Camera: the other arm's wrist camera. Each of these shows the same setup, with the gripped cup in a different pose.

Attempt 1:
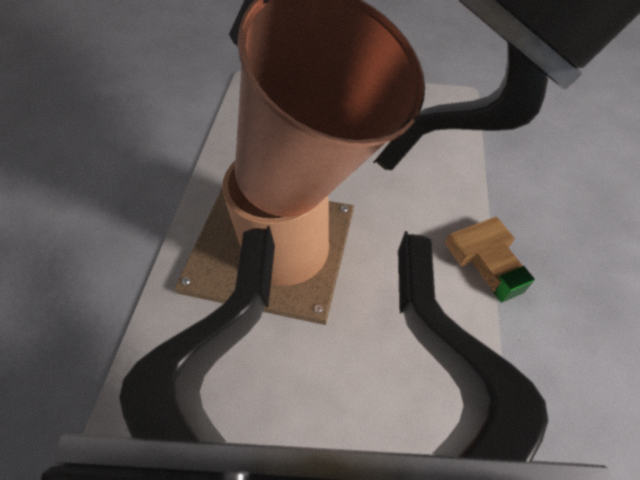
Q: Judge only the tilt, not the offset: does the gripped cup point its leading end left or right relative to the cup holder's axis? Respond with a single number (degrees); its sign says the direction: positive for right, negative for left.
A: -17.7

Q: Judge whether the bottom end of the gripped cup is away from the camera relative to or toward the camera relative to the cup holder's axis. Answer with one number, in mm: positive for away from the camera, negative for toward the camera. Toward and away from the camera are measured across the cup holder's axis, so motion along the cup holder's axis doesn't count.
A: -4.5

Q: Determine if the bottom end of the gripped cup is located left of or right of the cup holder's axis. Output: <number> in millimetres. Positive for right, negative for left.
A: 3.9

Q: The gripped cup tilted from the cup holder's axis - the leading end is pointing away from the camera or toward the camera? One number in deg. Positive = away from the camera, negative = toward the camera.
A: 14.7

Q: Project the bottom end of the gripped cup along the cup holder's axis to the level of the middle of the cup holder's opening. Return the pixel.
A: [283, 186]

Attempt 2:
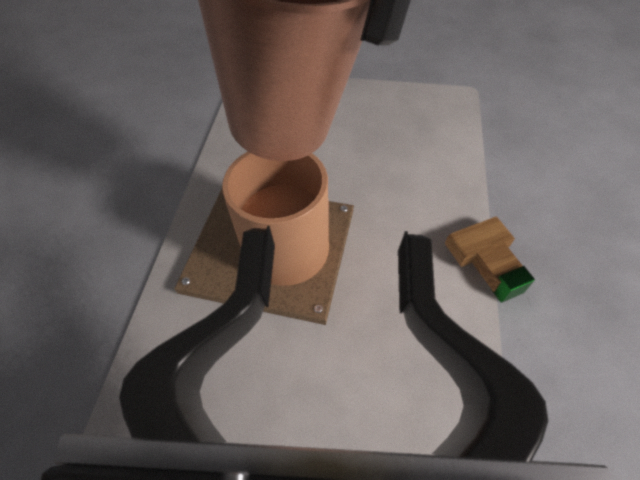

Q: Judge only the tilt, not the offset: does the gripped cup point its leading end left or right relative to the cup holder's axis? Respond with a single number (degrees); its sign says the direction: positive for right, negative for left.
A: -7.7

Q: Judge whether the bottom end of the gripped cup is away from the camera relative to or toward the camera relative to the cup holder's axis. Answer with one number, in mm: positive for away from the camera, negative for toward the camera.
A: 6.7

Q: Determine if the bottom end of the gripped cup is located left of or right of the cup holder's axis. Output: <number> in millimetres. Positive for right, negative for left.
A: 5.9

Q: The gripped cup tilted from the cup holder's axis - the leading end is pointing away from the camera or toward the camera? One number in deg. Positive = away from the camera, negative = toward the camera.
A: 6.4

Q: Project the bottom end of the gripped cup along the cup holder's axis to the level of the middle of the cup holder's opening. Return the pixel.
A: [285, 169]

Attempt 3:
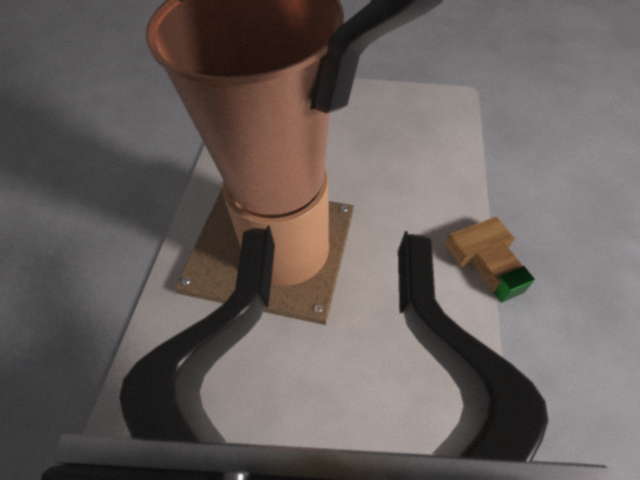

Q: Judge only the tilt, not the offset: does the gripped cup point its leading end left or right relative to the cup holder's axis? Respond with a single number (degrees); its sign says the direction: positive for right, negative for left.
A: 1.3

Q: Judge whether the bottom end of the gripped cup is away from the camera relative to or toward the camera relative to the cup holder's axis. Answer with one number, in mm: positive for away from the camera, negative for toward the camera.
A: -7.3

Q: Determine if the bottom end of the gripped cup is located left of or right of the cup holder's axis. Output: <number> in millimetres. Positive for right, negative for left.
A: 0.7

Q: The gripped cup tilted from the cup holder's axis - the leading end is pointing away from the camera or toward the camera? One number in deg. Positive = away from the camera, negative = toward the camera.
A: -0.5

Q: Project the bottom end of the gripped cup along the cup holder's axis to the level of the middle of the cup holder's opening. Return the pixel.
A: [278, 191]

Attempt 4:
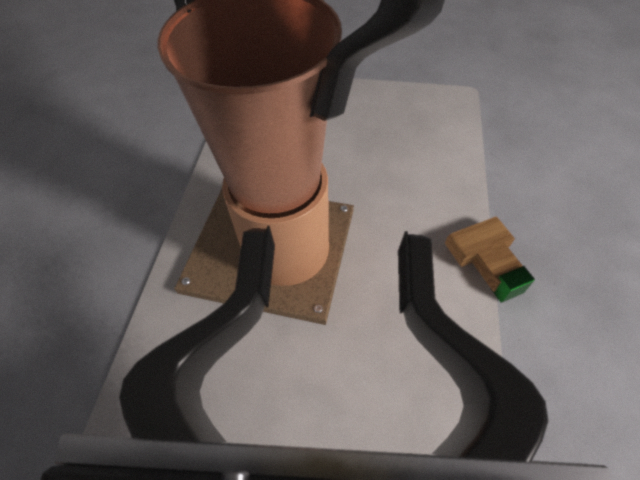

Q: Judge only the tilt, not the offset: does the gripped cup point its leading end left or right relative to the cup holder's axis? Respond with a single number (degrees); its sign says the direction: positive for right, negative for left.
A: 0.0

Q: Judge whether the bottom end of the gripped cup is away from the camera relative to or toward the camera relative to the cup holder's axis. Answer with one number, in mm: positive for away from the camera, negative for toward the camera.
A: 0.0

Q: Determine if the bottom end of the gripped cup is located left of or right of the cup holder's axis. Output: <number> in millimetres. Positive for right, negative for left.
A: 0.0

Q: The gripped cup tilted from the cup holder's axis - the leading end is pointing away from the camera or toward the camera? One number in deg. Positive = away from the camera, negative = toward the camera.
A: 0.0

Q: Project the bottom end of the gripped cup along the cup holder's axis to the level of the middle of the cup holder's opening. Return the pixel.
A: [275, 180]

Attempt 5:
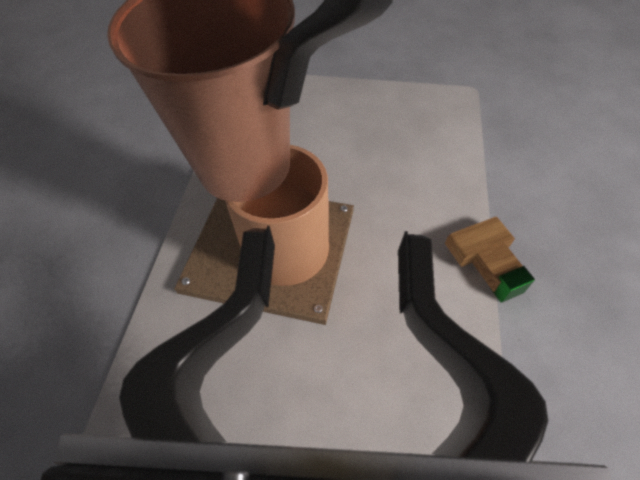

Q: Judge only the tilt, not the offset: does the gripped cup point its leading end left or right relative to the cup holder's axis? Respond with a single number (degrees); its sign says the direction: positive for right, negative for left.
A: 1.5

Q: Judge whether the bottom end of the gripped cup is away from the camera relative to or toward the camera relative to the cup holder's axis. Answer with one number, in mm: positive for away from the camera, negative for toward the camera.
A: 7.0

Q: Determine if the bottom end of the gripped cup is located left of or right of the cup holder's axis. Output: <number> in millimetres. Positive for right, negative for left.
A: -13.2

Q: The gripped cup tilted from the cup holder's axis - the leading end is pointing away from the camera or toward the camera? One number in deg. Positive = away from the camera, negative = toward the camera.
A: 1.3

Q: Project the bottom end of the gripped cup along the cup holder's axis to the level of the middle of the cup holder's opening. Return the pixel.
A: [246, 175]
